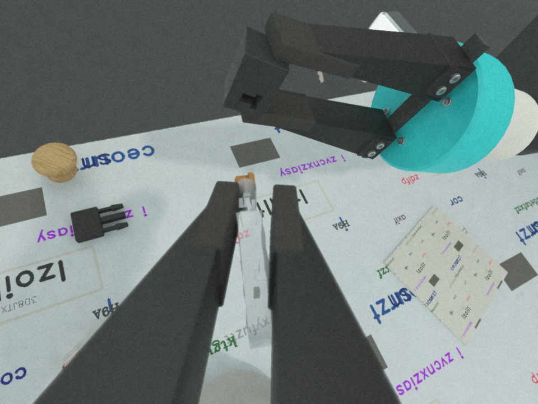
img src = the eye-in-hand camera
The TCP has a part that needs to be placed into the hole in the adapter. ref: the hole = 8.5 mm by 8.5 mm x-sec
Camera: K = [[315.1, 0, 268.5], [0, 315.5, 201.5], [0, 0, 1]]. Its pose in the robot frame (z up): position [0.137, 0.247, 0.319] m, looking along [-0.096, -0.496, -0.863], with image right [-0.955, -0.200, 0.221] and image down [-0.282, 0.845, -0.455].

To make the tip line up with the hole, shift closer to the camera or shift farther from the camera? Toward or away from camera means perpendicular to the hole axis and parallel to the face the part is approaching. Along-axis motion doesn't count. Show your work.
Tip at [244, 177], hole at [250, 100]
Gap along the axis ≈ 39.8 mm
Pushed straight in, it lands at [247, 106]
Its miss has a component of 6.2 px farther from the camera
Scale that way ≈ 1.77 px/mm
Offset = 6.2 / 1.77 = 3.5 mm
=> Closer
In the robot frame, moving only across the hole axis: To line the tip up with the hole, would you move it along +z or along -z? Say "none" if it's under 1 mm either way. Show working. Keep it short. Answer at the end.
Move right ≈ 1.3 mm, along [-0.97, -0.20, 0.14]
Move farther from the camera ≈ -3.5 mm, along [-0.15, 0.04, -0.99]
z: 1.3 × 0.14 + -3.5 × -0.99 = 3.6 mm
=> +z
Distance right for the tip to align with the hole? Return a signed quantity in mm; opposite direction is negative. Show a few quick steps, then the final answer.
Tip at [244, 177], hole at [250, 100]
Gap along the axis ≈ 39.8 mm
Pushed straight in, it lands at [247, 106]
Its miss has a component of 3.0 px left
Scale that way ≈ 2.24 px/mm
Offset = 3.0 / 2.24 = 1.3 mm
=> 1.3
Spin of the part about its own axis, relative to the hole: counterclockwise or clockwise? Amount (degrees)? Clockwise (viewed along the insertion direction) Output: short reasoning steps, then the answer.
Across its tip, its midline runs from [236, 178] to [251, 176]
Matched to the hole, that would run from [236, 176] to [251, 178]
So it's rolled about 22° counterclockwise
=> Counterclockwise, 22°
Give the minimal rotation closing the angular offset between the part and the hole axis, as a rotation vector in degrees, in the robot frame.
[0, 0, -7]
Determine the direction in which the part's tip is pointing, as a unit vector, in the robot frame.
[0.32, -0.94, -0.08]
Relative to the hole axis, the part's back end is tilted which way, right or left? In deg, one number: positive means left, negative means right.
-7
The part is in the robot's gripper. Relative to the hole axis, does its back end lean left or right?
Right
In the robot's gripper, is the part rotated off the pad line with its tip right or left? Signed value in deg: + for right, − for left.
-10
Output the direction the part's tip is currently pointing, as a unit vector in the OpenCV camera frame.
[-0.13, -0.85, 0.50]
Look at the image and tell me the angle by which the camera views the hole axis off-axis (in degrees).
40°
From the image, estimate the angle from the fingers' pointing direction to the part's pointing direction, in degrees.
33°
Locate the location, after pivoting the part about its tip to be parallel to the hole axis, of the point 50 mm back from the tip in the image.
[238, 311]
